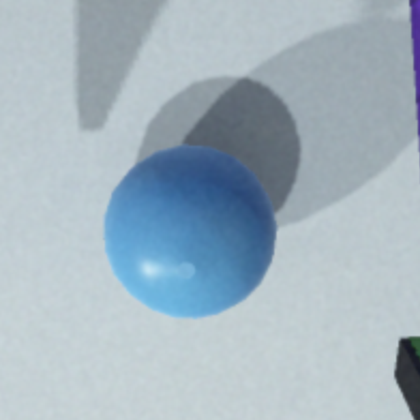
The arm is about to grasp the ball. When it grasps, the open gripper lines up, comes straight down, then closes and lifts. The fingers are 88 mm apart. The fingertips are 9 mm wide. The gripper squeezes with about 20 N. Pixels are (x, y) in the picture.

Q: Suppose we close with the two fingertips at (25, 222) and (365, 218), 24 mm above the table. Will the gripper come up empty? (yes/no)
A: no
